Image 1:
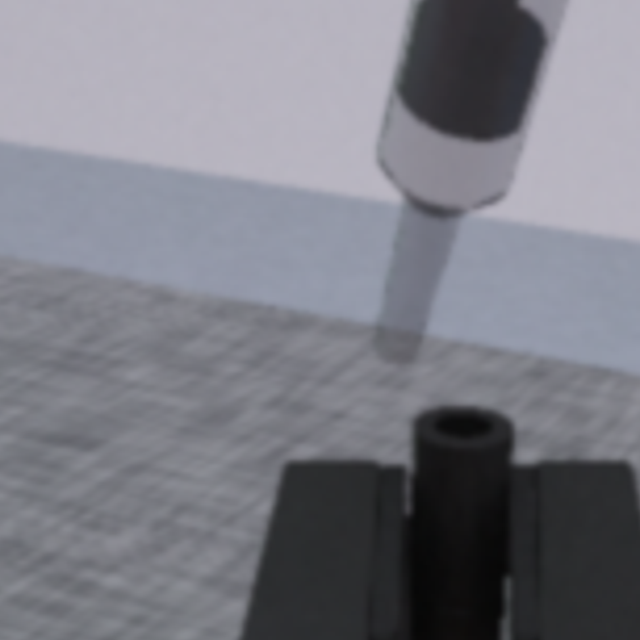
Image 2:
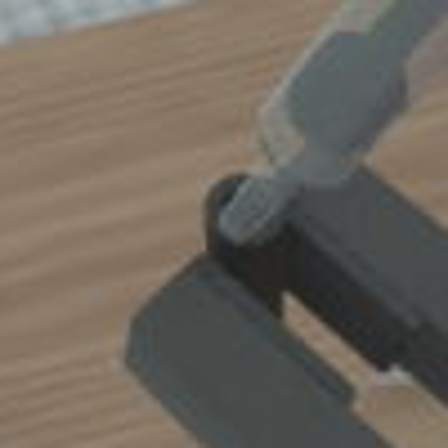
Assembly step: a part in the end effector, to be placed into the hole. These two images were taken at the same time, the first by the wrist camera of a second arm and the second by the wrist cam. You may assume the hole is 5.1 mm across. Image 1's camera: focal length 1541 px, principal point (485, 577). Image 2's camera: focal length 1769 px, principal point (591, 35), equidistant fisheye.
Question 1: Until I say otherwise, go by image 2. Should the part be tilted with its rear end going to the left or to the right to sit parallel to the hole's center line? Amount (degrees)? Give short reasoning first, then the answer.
Leading end at (237, 224)
30 mm back along its center line: (368, 67)
If it were straight, that would be at (235, 36)
The difference has a component of 133.6 px to the right
At about 11.99 px/mm, that's 133.6 / 11.99 = 11.1 mm
Its rear end leans asin(11.1 / 30) = 22° that way, so its leading end points to the left
=> 22 degrees left
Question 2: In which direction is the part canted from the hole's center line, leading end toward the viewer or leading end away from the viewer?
Away
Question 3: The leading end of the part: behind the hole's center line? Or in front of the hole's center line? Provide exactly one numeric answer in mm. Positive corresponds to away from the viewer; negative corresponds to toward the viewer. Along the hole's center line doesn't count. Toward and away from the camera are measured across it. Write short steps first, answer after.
Image 2: leading end at (237, 224), hole at (245, 208)
Image 1: leading end at (394, 350), hole at (463, 425)
Let g be the gap along the axis, d the offset away from image 2's camera, and s the offset to the right in image 2
s ≈ -0.9 mm
In image 2 it looks -1.6 mm out along the axis: 0.52 g + 0.85 d = -1.6
In image 1 it looks 5.8 mm out along the axis: 0.91 g + 0.27 d - 0.3 s = 5.8
Solving: g = 8.1 mm, d = -6.8 mm
=> -6.8
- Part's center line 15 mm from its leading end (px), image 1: (436, 193)
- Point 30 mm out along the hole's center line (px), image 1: (475, 55)
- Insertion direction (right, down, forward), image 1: [-0.04, 0.87, 0.50]
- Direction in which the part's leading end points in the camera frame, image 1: [-0.24, 0.64, 0.73]
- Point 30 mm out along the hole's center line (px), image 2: (246, 30)
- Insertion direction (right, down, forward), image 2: [-0.16, 0.60, 0.78]
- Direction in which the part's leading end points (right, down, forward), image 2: [-0.52, 0.52, 0.68]
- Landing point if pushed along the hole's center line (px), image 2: (237, 265)
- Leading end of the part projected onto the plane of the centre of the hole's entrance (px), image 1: (393, 442)
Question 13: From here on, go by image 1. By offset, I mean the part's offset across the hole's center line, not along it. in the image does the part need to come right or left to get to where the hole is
right
